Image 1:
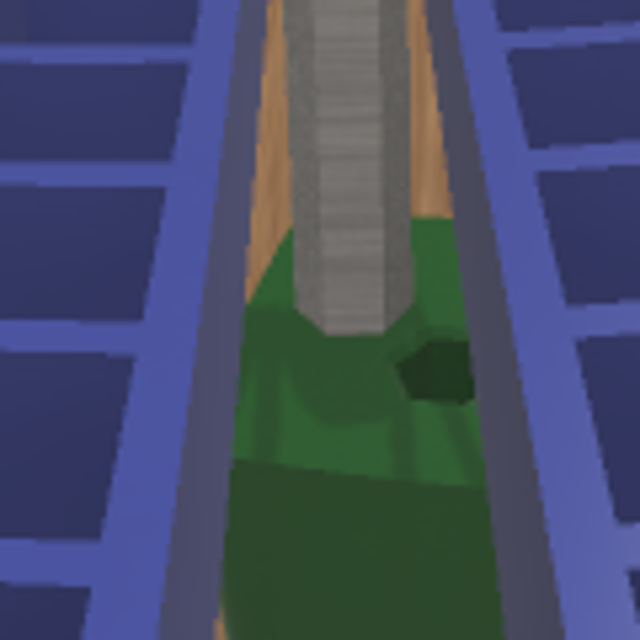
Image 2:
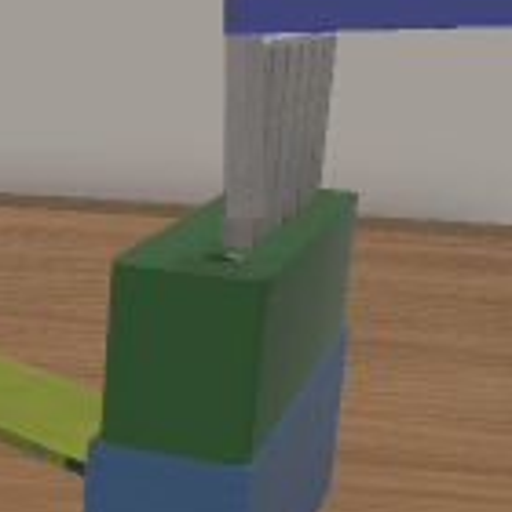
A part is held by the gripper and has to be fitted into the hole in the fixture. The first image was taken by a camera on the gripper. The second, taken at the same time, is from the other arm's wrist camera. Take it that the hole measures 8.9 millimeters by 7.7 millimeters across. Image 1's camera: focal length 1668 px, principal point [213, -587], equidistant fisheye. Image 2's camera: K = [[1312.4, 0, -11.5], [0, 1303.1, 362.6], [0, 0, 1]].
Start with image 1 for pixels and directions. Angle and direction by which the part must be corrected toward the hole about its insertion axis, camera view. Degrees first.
17° clockwise
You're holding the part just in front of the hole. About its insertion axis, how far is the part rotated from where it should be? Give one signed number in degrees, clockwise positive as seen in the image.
-17°
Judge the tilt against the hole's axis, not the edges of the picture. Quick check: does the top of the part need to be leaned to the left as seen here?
Yes.
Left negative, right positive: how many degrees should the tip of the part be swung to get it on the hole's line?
4°
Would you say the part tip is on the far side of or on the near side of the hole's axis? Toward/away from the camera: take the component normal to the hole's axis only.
Near side
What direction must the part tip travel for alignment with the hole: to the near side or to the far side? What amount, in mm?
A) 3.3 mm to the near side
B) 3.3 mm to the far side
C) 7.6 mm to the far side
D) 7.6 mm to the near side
B
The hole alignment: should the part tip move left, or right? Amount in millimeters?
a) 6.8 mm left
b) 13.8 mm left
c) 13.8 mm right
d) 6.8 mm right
d
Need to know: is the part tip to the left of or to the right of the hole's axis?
Left
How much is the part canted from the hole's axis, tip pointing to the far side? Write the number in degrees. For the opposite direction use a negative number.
-5
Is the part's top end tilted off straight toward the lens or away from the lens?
Away from the lens, 5 degrees.
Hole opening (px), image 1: [448, 363]
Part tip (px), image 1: [354, 310]
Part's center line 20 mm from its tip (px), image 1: [347, 79]
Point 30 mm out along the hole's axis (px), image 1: [421, 51]
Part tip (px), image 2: [243, 220]
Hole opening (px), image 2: [221, 256]
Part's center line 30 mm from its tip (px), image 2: [243, 72]
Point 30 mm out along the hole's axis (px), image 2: [233, 116]
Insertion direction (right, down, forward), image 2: [-0.03, 0.95, 0.29]
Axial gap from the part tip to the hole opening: 9.5 mm
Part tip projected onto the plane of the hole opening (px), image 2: [239, 264]
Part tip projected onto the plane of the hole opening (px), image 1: [364, 400]
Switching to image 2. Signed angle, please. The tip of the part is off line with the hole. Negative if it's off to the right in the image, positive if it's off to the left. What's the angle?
-5°
